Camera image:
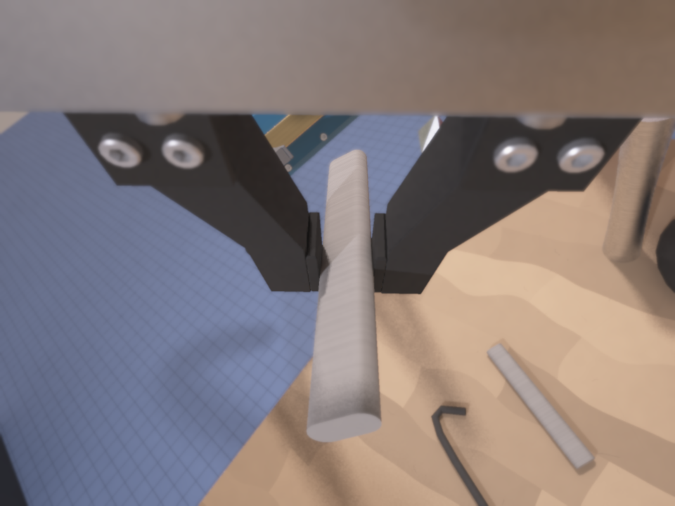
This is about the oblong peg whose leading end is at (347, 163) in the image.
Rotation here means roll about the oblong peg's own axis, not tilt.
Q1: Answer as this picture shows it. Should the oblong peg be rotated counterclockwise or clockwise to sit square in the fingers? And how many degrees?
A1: 30 deg clockwise
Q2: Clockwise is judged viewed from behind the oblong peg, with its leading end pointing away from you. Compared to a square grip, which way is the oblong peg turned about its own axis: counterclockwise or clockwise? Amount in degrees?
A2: 30 deg counterclockwise
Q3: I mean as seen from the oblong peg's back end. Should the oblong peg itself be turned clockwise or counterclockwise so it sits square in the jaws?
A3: Clockwise
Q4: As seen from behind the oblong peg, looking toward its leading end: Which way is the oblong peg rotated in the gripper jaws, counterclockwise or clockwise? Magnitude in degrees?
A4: 30 deg counterclockwise
